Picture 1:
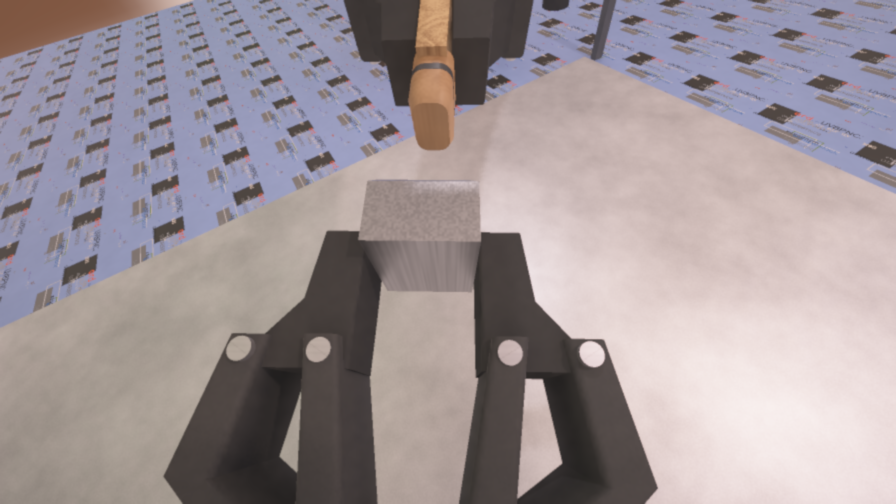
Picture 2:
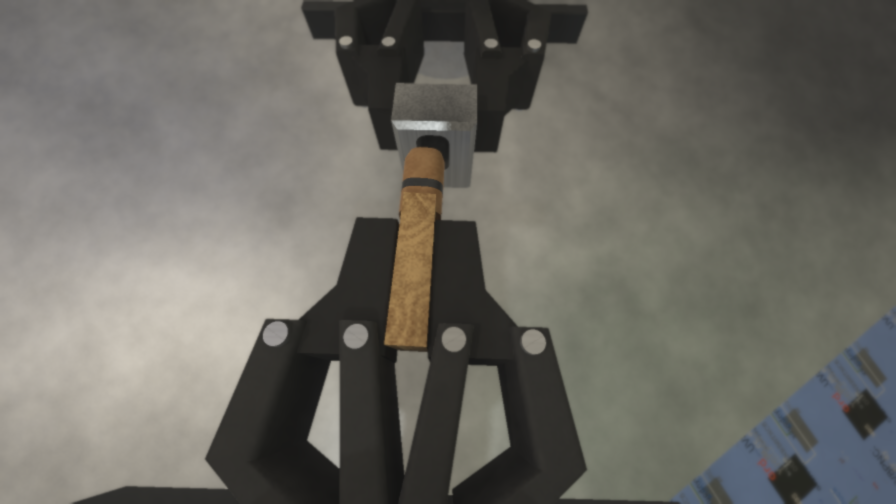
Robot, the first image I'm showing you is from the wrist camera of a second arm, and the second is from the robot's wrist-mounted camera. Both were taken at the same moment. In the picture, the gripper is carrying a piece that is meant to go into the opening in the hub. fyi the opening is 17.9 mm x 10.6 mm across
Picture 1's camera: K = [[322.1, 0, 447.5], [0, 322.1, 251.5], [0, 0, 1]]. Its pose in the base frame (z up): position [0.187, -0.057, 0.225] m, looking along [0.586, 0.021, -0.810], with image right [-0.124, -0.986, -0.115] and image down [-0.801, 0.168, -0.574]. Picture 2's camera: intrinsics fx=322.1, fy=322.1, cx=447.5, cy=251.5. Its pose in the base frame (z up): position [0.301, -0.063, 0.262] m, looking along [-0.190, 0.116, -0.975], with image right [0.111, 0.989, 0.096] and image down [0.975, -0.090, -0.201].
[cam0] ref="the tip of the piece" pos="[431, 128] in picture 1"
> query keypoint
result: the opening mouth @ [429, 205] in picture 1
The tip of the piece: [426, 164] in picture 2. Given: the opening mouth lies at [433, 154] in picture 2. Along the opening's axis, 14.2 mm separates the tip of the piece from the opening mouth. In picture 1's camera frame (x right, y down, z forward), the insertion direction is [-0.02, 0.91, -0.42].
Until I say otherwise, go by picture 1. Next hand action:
Tilt the piece's rear end 2° closer to the camera, pivoting on its tip. Twist it 3° counterclockwise, as seen from its rear end. Move the piece 1 mm right and 13 mm farther from the camera. Then guide it straight in.

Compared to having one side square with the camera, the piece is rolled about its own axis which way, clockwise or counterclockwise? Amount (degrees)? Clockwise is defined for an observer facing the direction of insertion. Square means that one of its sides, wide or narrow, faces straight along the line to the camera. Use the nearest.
clockwise, 10°
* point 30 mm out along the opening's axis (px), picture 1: [433, 123]
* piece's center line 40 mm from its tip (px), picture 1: [439, 35]
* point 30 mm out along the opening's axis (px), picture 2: [428, 235]
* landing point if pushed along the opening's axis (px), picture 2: [428, 125]
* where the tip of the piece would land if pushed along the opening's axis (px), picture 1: [429, 174]
